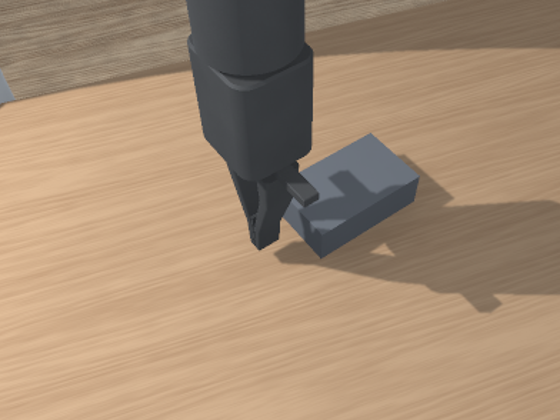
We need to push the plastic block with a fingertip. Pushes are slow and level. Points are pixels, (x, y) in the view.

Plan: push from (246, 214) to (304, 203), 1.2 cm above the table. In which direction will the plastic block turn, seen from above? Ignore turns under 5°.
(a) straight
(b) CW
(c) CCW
a
